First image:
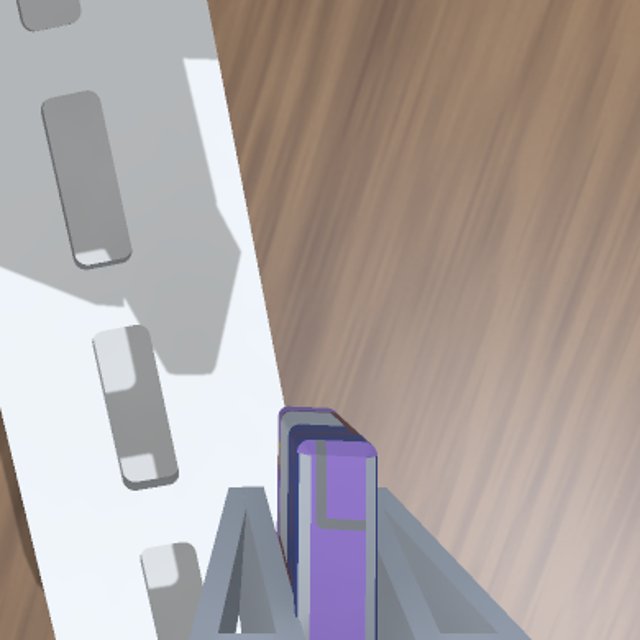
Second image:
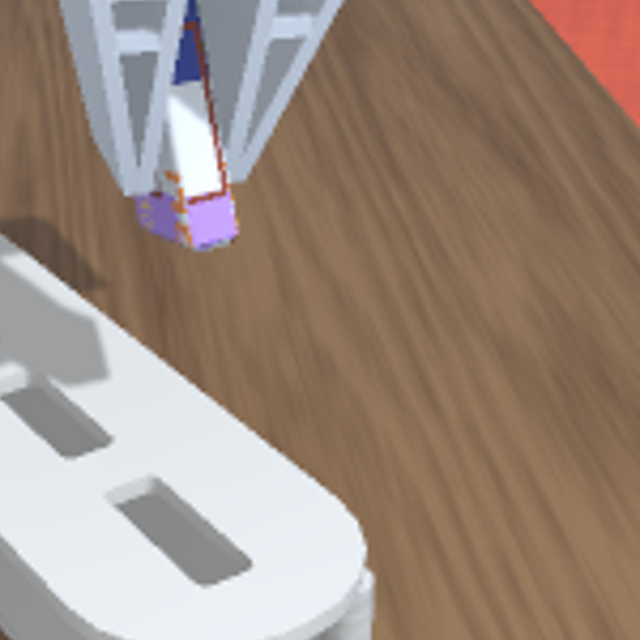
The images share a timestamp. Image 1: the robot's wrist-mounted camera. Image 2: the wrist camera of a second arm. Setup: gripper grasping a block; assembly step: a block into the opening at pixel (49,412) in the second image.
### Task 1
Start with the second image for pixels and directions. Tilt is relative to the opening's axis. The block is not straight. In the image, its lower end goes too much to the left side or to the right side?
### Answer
right

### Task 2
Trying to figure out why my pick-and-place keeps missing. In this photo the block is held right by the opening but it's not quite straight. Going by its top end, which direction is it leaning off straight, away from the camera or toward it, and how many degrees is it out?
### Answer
Away from the camera, 15°

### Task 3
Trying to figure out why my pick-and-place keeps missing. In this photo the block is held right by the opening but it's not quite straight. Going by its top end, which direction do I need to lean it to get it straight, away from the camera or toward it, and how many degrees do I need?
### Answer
Toward the camera, 15°

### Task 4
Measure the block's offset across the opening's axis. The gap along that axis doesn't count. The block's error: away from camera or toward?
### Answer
Away from the camera.

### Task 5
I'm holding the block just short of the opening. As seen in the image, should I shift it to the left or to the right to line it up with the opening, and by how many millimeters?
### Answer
To the left, 16.9 mm
